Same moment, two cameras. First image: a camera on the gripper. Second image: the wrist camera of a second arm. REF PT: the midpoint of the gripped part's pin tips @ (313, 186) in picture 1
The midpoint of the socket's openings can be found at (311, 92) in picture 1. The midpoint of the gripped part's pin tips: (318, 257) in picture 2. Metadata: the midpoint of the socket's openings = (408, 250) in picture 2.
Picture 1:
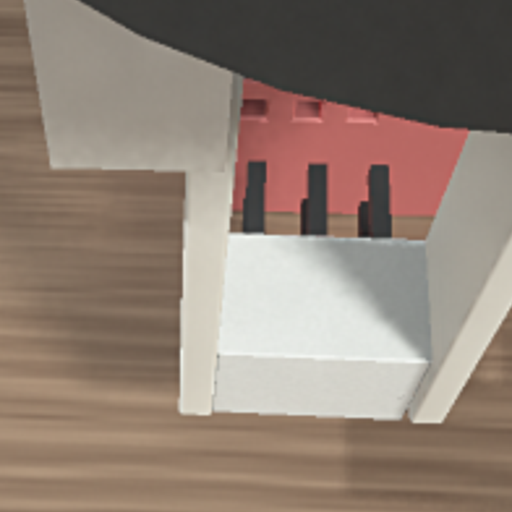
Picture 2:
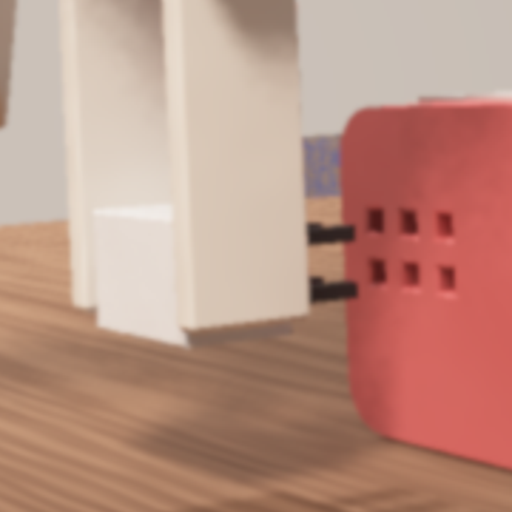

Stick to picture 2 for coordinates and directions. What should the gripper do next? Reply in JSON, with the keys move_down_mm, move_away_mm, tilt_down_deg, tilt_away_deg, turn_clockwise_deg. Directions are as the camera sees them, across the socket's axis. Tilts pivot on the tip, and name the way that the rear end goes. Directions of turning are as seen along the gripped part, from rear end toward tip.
{"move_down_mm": 0.4, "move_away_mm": -0.1, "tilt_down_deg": 0, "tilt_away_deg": -1, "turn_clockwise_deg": 0}
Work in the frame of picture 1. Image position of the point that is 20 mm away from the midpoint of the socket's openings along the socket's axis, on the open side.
(314, 210)
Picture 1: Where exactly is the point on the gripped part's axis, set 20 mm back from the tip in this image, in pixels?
(314, 315)
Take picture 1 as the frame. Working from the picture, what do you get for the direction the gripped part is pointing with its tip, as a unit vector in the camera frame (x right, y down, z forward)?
[0.06, -0.91, 0.41]
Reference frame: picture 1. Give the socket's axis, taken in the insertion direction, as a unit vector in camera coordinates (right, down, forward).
[0.05, -0.91, 0.41]
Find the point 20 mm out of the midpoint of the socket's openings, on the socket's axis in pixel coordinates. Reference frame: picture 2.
(299, 262)
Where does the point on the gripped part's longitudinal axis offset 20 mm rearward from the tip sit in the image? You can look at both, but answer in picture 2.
(201, 269)
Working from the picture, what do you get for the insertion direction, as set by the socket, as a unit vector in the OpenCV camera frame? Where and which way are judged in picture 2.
[0.88, -0.05, 0.47]
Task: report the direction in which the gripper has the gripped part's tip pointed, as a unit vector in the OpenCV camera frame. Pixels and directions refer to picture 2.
[0.89, -0.05, 0.46]
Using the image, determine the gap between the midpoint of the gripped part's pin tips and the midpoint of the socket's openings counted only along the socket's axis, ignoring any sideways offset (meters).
0.0165 m
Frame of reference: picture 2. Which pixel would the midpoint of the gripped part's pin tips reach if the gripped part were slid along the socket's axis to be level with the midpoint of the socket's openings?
(408, 247)
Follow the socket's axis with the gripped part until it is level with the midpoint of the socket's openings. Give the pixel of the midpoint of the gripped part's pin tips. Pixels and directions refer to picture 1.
(311, 90)
